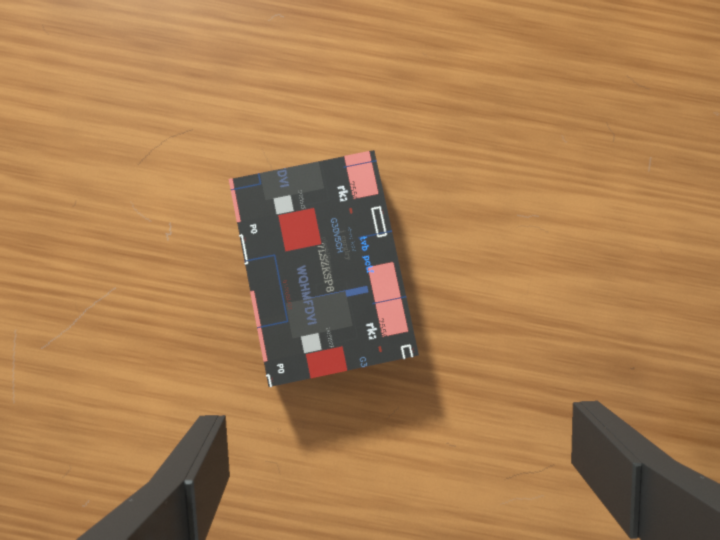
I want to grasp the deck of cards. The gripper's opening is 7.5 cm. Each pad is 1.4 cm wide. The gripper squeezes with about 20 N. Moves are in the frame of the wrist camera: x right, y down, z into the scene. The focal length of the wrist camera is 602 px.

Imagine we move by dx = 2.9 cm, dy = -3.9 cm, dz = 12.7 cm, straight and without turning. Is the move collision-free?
No.

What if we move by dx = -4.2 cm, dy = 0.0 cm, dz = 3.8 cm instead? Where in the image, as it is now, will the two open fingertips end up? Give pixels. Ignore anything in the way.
(107, 406) and (375, 396)

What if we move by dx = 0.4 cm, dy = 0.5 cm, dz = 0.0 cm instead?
(245, 470) and (587, 457)

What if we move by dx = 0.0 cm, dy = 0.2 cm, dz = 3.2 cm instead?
(254, 419) and (530, 409)

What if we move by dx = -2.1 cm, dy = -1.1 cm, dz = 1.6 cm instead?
(156, 381) and (463, 370)

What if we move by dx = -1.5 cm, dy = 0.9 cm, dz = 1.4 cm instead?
(178, 463) and (488, 451)

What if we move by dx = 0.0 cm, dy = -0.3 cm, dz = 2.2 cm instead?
(247, 410) and (541, 399)

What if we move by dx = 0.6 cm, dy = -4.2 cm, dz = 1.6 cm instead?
(267, 254) and (572, 244)

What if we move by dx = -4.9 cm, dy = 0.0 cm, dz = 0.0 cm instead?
(1, 445) and (346, 432)
